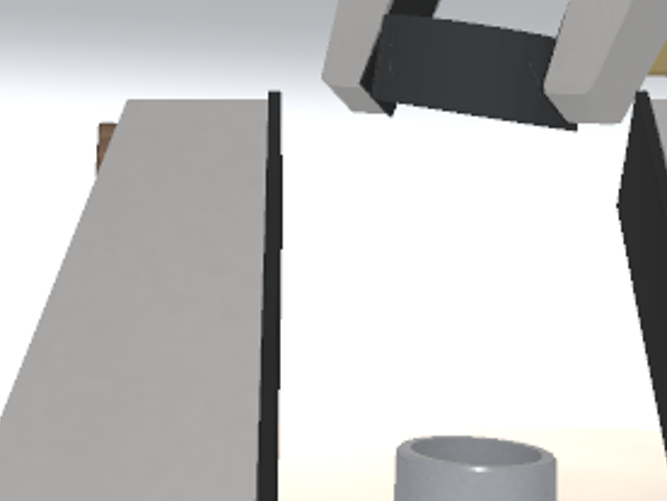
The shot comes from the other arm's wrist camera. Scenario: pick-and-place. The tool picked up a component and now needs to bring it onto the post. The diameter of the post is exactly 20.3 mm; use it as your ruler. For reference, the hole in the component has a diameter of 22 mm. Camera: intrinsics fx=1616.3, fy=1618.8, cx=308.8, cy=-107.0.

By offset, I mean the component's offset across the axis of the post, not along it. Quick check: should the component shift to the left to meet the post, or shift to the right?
It should shift to the right.
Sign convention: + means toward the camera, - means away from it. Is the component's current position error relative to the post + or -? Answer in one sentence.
The error is -.
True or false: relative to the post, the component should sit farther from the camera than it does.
False
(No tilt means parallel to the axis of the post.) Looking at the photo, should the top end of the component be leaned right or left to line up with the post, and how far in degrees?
Left, 6°
